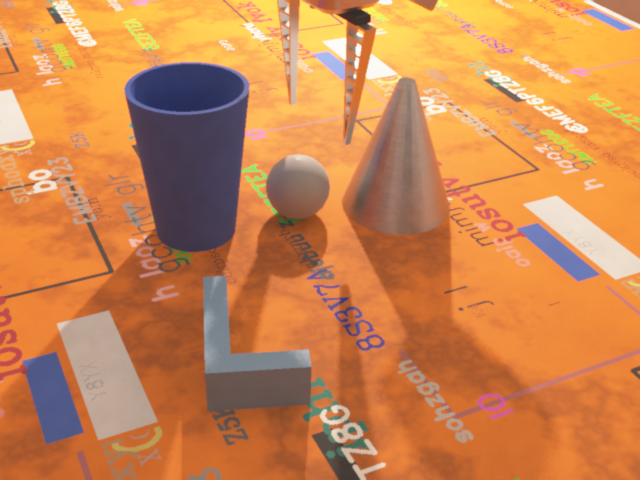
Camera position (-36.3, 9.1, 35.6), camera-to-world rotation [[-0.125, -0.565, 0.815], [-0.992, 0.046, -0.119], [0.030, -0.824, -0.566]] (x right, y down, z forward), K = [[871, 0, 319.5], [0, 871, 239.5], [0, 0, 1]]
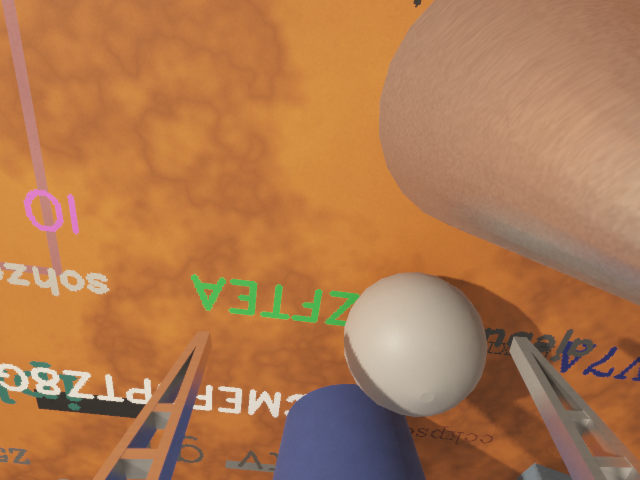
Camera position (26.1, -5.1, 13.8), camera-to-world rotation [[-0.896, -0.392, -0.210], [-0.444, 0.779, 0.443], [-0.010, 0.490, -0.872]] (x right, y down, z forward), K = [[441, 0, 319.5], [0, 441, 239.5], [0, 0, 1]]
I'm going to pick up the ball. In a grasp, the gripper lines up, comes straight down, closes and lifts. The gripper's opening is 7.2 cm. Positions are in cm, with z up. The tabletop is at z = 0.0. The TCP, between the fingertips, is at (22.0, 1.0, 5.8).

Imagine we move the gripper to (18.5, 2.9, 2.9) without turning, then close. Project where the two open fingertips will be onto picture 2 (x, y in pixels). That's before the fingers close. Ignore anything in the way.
(311, 354) and (527, 358)

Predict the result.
It's held firmly, and lifts cleanly.

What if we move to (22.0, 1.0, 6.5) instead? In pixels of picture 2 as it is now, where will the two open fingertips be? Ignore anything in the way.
(204, 358) and (522, 363)
